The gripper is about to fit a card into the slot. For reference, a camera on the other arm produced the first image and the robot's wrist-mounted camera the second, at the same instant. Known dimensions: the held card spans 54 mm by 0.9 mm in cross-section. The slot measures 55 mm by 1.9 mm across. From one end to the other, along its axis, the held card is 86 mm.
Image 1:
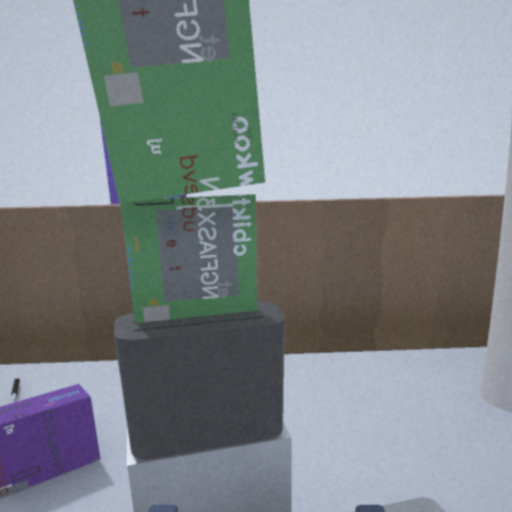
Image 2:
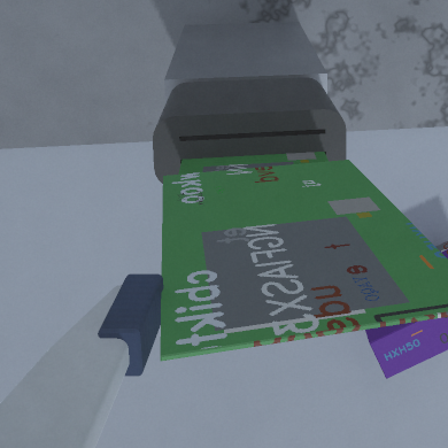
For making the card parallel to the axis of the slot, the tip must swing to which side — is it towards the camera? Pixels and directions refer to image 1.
Yes

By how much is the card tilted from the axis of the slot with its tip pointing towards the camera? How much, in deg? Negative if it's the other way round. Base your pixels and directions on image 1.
-3

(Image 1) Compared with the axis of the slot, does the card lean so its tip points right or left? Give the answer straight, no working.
Right

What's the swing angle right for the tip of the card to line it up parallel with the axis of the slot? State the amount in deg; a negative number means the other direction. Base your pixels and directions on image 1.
-6

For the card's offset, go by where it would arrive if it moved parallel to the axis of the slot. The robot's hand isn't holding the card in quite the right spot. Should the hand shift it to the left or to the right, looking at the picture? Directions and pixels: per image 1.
It should shift it to the left.

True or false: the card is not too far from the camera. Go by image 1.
True

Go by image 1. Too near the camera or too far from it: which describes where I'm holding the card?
Too near the camera.
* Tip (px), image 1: (194, 193)
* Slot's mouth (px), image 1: (200, 323)
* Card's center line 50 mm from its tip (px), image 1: (170, 36)
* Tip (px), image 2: (259, 168)
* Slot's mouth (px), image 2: (253, 135)
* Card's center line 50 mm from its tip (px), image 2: (292, 238)
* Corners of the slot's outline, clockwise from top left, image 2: (180, 136), (324, 129), (324, 133), (181, 141)
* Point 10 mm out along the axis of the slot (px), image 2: (254, 143)
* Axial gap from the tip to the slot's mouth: 56 mm
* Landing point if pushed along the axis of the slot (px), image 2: (253, 117)
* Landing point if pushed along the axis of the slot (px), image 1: (202, 330)

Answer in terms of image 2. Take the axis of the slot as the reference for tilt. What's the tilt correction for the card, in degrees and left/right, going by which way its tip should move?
6° right
